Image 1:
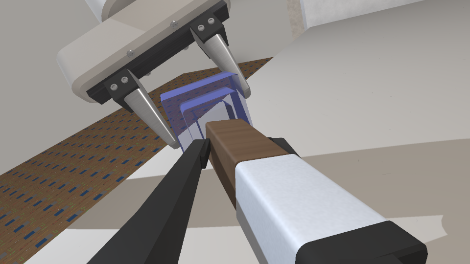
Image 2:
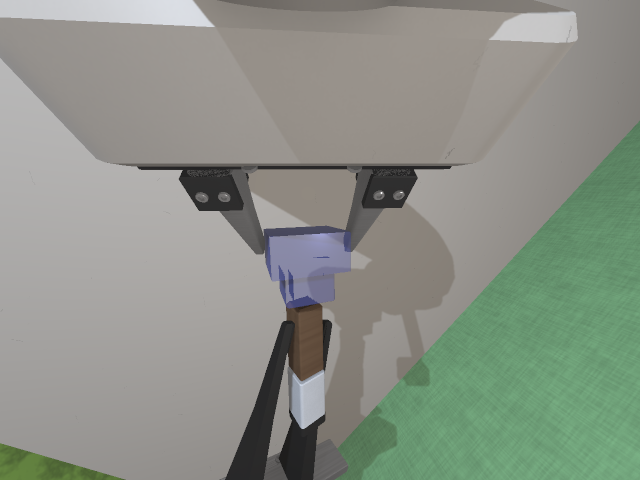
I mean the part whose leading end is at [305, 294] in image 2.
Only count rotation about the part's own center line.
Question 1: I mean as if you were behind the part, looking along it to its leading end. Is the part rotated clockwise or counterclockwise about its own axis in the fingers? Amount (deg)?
15° counterclockwise
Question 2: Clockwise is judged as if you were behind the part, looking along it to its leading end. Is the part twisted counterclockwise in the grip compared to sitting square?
Yes
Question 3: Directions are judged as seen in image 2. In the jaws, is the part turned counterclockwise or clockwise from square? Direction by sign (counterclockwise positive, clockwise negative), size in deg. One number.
15
